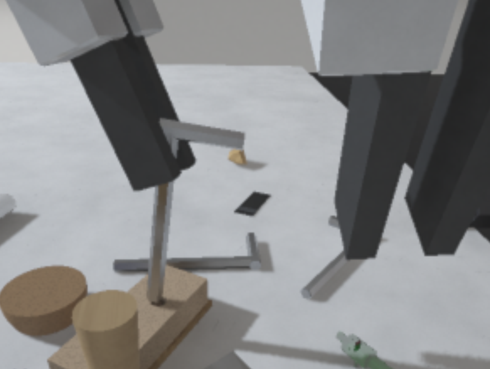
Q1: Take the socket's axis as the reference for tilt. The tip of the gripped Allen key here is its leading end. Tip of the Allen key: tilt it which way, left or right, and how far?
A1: 8° to the right
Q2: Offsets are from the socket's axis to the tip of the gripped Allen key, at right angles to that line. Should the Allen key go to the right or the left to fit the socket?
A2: It should go to the right.
